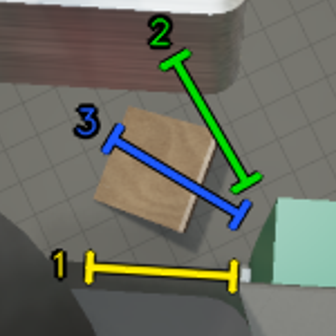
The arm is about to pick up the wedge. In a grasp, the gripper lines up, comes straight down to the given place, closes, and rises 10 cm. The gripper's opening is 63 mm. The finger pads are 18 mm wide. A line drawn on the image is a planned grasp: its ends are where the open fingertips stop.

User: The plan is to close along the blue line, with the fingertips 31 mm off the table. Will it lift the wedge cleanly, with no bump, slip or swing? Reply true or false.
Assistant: false
